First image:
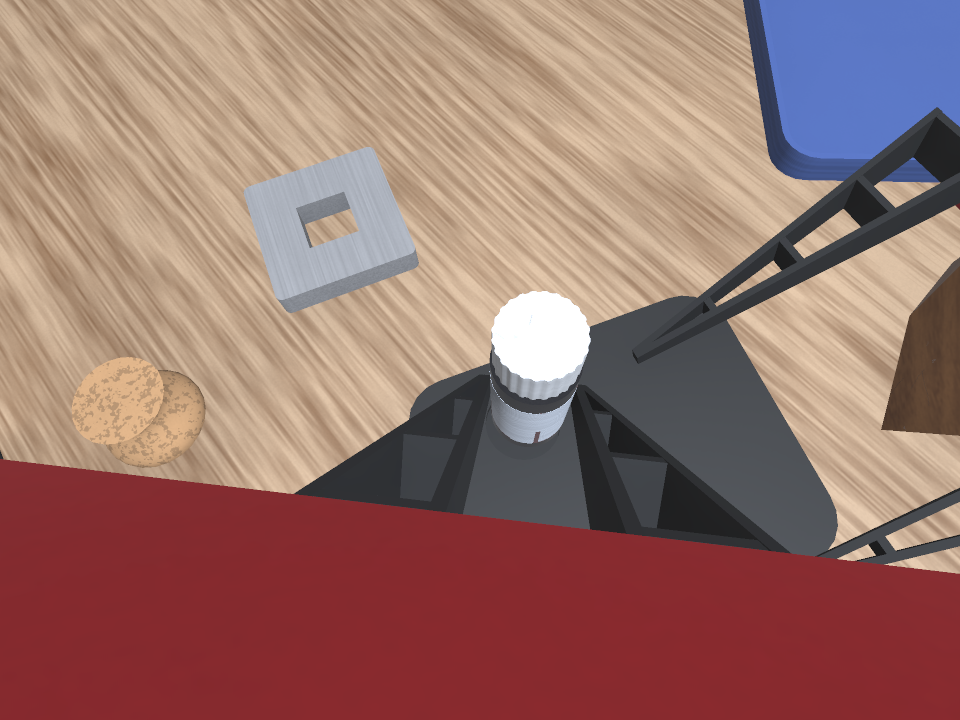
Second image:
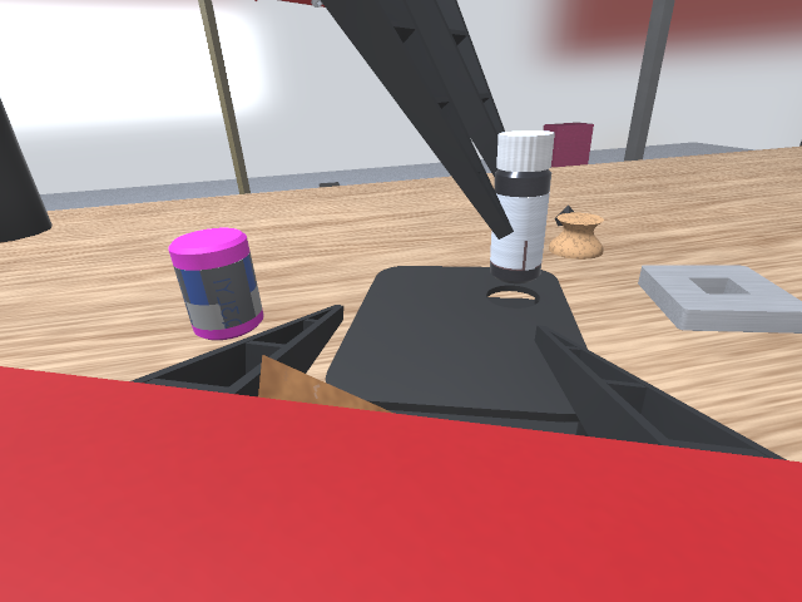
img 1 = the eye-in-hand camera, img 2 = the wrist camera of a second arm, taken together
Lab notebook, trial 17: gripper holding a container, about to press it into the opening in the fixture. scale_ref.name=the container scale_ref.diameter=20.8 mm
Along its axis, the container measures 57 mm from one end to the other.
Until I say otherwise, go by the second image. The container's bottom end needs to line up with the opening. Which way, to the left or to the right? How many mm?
0.0 mm
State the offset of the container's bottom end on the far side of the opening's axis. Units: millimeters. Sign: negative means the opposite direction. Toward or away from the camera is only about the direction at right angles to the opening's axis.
-0.9
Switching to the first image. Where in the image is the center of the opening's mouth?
(522, 422)
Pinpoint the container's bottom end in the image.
(527, 413)
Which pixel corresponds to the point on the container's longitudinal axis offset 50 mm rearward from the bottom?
(538, 347)
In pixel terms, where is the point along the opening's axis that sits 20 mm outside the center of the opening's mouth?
(525, 403)
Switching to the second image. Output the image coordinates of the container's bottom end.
(514, 275)
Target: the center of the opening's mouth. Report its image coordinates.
(512, 296)
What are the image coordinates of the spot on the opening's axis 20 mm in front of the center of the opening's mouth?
(516, 253)
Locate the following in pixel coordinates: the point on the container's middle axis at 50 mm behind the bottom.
(524, 152)
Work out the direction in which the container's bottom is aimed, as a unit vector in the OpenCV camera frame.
[0.04, 0.89, 0.45]
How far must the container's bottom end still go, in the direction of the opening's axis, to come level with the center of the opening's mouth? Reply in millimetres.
10.2 mm
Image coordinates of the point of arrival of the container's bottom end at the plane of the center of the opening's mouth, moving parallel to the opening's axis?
(512, 297)
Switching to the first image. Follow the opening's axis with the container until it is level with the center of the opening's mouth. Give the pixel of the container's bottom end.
(525, 422)
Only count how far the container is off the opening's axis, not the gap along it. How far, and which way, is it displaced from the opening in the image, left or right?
0.8 mm right
